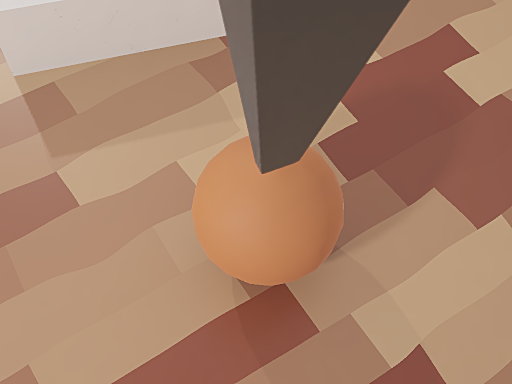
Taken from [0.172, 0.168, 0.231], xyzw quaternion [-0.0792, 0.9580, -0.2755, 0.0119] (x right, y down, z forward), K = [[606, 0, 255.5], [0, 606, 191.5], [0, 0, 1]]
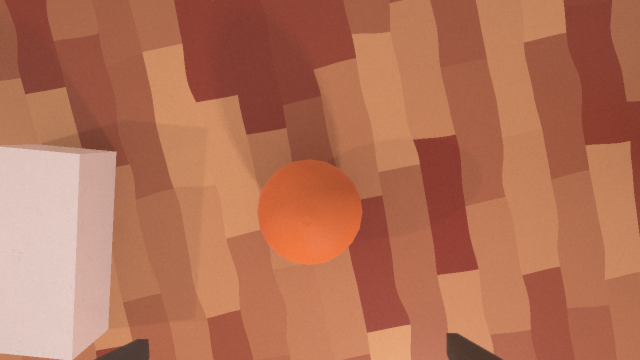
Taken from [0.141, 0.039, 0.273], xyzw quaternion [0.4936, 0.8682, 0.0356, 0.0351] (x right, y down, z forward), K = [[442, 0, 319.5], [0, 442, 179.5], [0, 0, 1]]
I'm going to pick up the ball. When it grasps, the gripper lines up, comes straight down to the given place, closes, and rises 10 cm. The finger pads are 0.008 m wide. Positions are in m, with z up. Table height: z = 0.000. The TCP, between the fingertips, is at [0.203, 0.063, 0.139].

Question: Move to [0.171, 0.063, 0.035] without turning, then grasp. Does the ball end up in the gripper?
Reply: Yes.
